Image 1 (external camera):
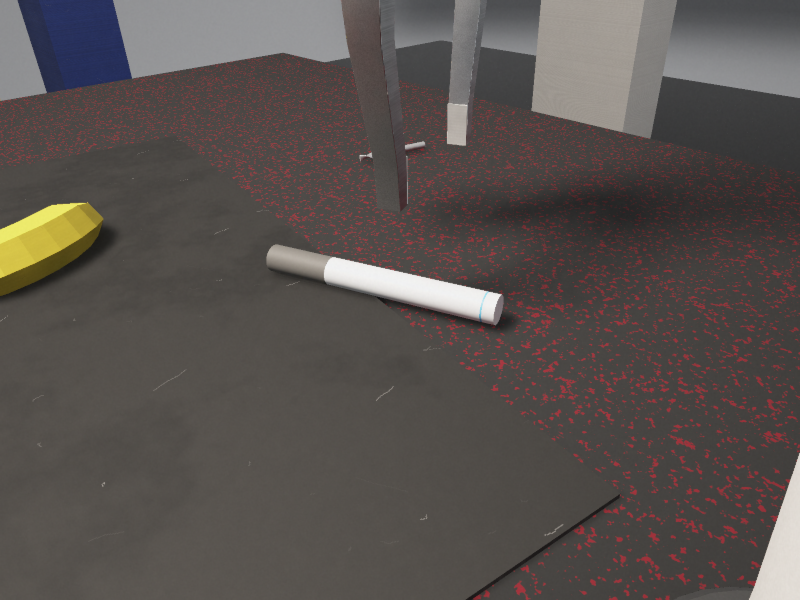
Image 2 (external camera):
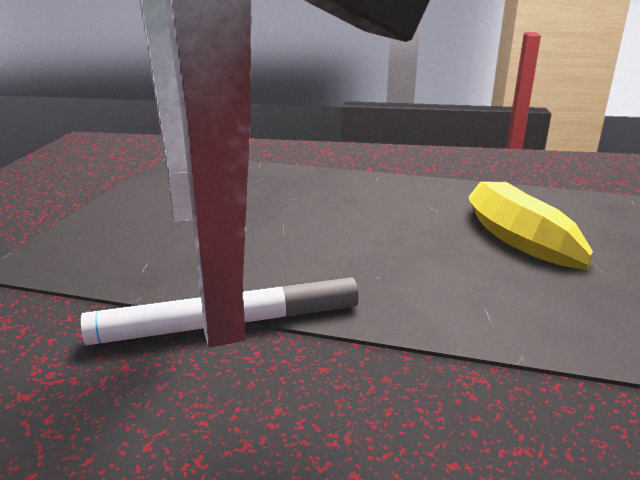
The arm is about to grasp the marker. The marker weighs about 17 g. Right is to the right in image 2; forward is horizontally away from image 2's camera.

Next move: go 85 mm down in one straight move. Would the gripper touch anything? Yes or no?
Yes
